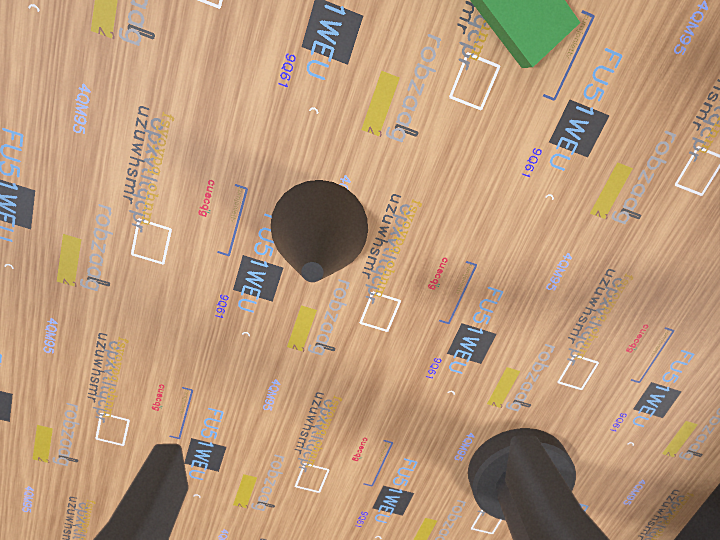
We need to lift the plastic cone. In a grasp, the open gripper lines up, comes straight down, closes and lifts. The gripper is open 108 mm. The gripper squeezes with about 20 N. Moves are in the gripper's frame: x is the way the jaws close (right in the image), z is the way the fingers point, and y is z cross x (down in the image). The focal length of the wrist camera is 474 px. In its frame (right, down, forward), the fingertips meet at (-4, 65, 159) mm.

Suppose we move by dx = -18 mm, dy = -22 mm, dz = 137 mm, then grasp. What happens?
It's held firmly, and lifts cleanly.
